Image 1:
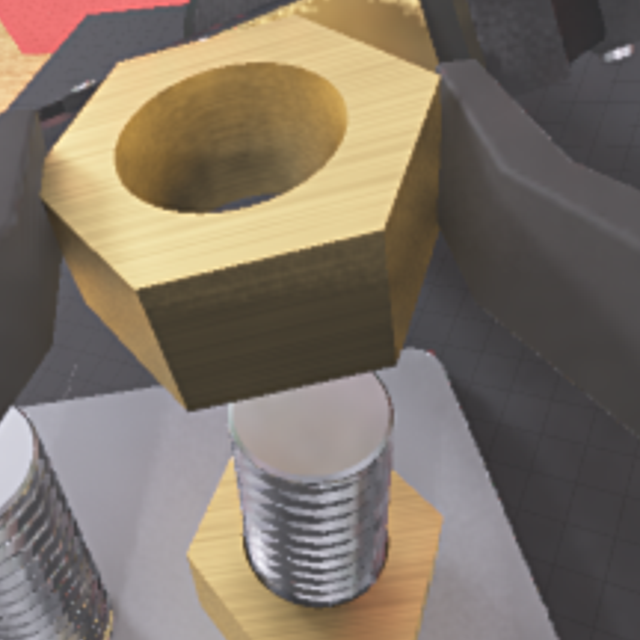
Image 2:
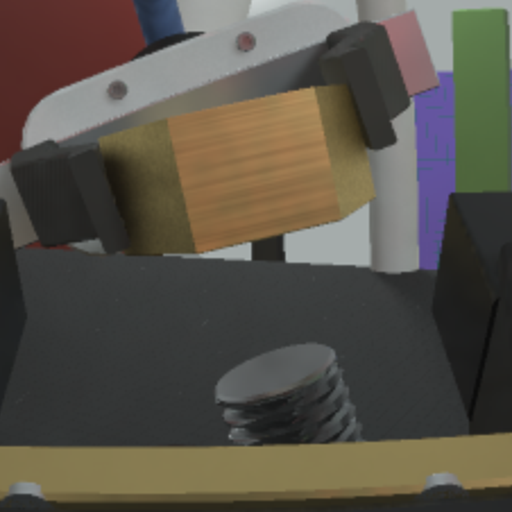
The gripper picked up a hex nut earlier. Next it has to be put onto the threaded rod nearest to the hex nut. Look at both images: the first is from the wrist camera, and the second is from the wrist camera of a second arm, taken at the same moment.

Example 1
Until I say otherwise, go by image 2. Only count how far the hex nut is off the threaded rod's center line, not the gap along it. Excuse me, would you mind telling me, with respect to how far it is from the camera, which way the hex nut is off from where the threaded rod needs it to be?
Too near the camera
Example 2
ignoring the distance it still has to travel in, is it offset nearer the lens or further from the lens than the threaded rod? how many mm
nearer the lens, 3 mm
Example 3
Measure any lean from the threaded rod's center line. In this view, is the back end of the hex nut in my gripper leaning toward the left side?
No
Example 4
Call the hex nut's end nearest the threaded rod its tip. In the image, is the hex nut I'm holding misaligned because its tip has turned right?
No
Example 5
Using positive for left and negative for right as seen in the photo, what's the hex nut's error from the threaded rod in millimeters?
-5 mm
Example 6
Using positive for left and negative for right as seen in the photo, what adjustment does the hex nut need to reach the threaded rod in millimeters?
+5 mm
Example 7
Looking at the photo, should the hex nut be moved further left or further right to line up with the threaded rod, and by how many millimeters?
Further left, 5 mm
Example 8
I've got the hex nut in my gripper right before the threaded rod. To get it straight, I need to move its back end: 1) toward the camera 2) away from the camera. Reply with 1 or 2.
1
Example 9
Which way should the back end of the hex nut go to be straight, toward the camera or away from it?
Toward the camera, by 2°.
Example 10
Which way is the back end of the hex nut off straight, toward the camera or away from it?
Away from the camera, by 2°.
